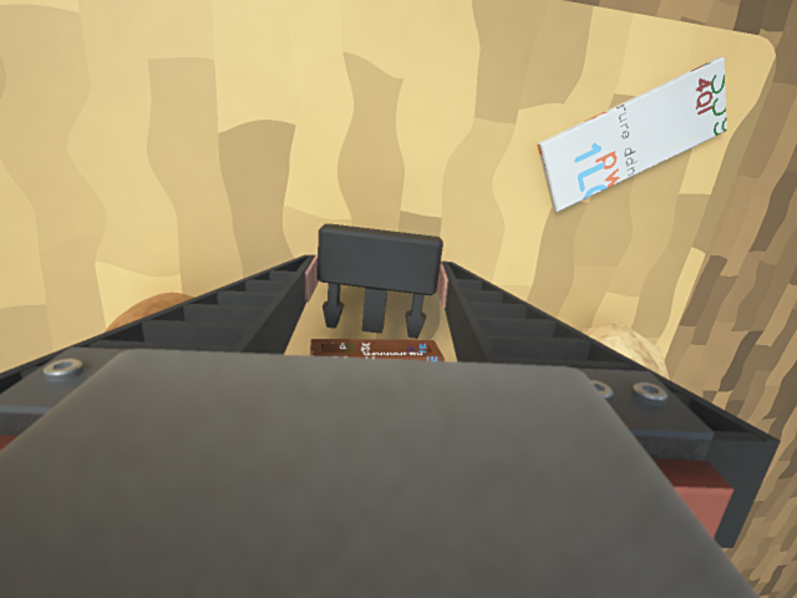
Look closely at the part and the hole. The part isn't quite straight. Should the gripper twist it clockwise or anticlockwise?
anticlockwise
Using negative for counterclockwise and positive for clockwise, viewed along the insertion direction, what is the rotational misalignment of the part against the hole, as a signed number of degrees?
+16°
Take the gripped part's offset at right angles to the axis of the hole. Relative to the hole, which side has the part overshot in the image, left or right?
Left
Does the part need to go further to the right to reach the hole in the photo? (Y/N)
Y
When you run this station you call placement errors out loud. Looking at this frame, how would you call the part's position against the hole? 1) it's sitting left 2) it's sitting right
1
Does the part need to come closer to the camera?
Yes.
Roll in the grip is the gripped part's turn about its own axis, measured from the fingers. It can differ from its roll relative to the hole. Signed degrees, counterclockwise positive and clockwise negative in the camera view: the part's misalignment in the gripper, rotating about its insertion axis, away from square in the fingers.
-4°
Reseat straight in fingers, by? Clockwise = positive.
-4°
